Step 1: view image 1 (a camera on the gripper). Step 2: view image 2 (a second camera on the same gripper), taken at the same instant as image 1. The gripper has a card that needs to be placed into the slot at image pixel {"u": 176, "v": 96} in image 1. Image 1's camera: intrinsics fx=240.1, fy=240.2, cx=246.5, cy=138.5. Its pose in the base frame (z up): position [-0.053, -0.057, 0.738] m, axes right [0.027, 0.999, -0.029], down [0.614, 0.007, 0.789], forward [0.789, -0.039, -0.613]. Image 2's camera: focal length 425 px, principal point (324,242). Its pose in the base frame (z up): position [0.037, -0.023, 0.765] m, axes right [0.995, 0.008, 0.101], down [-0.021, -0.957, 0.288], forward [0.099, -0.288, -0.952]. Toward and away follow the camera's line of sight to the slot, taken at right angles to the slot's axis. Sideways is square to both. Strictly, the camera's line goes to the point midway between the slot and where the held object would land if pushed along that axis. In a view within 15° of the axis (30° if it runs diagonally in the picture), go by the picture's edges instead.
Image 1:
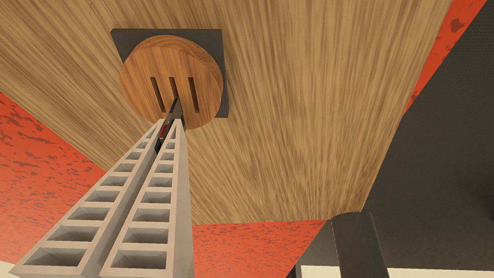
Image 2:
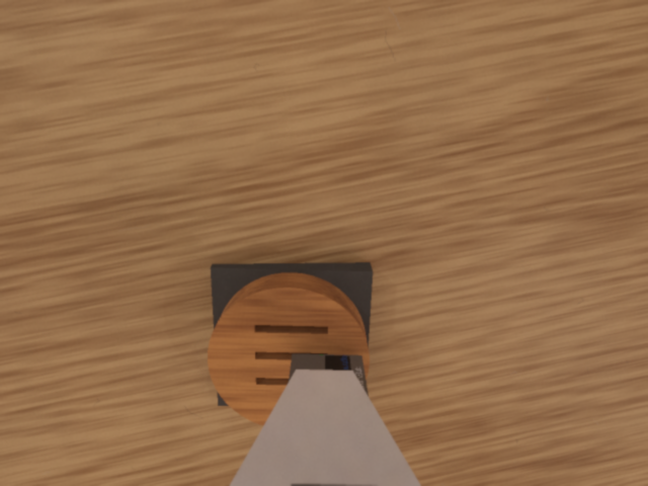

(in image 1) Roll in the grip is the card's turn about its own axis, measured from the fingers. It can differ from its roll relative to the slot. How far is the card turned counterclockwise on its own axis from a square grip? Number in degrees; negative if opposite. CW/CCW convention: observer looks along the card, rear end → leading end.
0
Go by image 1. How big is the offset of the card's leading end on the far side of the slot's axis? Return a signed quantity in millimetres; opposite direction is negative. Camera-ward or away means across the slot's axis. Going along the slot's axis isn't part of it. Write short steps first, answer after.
Image 1: leading end at (181,112), slot at (176,96)
Image 2: leading end at (326,356), slot at (291,356)
Let g be the gap along the axis, d the offset away from image 1's camera, and s the offset to the right in image 1
s ≈ 5.7 mm
In image 1 it looks 8.3 mm out along the axis: 0.64 g + 0.77 d - 0.02 s = 8.3
In image 2 it looks 12.2 mm across the axis (right is positive): 0.94 d + 0.34 s = 12.2
Solving: g = 0.0 mm, d = 10.9 mm
So: 10.9
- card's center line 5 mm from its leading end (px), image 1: (179,118)
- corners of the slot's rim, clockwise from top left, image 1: (168,77), (173,77), (183,112), (178,112)
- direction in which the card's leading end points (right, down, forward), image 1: [0.04, -0.72, 0.69]
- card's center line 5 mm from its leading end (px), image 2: (327,365)
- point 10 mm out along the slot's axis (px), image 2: (288,373)
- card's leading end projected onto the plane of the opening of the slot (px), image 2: (326,356)
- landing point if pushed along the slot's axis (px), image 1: (181,112)
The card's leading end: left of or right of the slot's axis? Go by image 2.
right
